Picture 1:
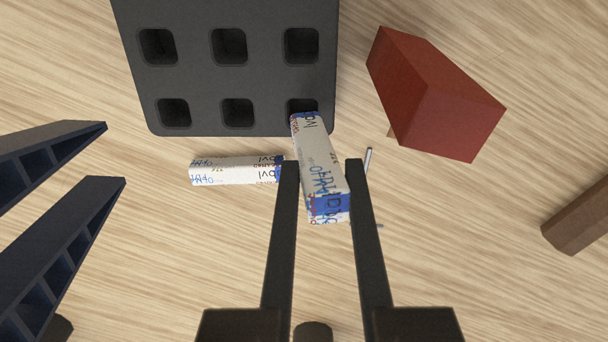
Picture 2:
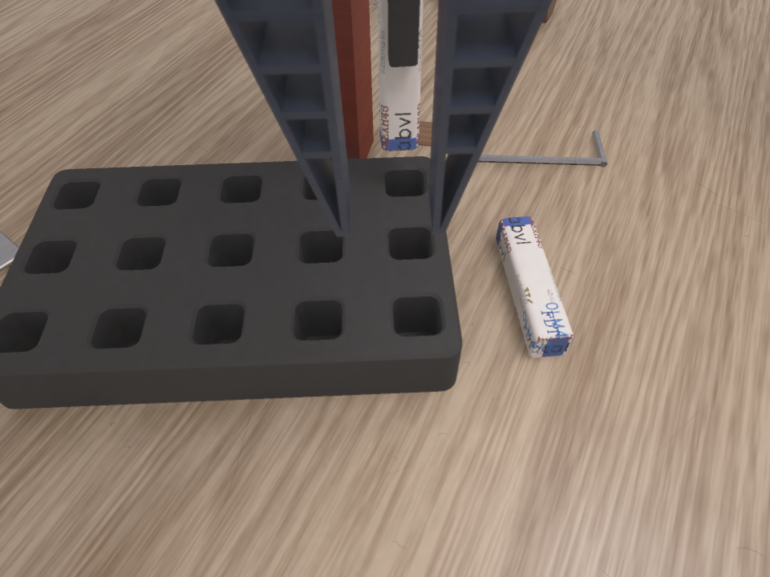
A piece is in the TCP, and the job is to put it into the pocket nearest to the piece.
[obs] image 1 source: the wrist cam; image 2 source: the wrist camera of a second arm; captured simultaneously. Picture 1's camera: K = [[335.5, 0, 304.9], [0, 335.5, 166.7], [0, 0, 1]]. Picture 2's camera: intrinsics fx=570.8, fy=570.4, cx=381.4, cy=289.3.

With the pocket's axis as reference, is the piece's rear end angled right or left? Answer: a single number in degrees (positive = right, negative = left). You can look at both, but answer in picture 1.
+9
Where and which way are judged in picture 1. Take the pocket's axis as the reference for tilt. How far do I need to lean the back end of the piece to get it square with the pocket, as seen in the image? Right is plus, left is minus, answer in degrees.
-9°
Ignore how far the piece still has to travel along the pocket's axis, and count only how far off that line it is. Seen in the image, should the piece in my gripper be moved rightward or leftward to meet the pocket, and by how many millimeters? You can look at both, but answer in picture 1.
Leftward, 2.0 mm
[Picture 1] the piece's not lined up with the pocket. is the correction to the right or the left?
to the left
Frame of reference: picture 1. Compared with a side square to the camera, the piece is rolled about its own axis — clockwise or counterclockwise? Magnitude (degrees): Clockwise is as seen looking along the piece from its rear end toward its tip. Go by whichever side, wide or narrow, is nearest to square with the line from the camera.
clockwise, 11°
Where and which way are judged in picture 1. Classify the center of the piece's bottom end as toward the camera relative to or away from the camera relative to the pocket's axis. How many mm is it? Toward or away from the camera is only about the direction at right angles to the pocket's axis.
toward, 2.8 mm
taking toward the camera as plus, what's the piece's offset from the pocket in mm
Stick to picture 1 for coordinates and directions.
+2.8 mm
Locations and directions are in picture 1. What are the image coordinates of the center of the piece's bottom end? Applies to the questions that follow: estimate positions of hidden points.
[305, 125]
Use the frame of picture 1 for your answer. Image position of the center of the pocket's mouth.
[302, 114]
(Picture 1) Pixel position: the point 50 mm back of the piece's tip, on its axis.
[322, 183]
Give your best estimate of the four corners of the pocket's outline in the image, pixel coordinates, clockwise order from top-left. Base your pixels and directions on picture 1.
[286, 99], [318, 99], [318, 128], [287, 128]
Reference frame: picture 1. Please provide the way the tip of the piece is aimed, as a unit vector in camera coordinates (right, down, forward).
[-0.13, -0.55, 0.82]
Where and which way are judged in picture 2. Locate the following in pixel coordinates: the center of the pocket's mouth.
[404, 181]
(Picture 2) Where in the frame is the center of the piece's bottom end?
[398, 142]
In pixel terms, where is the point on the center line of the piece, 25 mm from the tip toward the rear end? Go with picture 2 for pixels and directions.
[399, 85]
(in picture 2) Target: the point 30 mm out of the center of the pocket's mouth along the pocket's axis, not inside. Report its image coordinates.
[406, 124]
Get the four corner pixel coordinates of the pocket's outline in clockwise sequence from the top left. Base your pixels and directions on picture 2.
[384, 168], [422, 167], [426, 193], [385, 195]
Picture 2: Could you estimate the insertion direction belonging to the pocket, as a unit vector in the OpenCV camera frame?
[0.02, 0.62, 0.79]
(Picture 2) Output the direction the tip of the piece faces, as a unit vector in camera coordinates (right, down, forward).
[0.02, 0.73, 0.68]
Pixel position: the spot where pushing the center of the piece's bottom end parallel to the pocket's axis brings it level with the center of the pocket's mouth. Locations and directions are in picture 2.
[398, 178]
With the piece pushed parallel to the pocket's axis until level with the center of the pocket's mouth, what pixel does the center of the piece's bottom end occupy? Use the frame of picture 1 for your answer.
[306, 109]
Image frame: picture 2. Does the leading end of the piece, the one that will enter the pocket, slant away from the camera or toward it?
toward
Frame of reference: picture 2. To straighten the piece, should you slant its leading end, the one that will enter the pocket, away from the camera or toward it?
away
